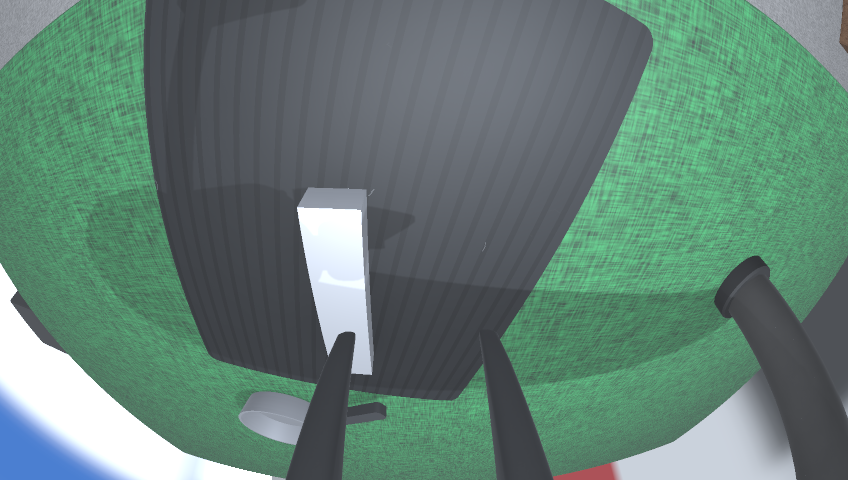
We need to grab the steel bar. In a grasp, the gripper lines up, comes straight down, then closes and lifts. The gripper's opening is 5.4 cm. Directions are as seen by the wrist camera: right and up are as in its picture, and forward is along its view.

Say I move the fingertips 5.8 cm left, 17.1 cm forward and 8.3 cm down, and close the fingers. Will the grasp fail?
Yes.
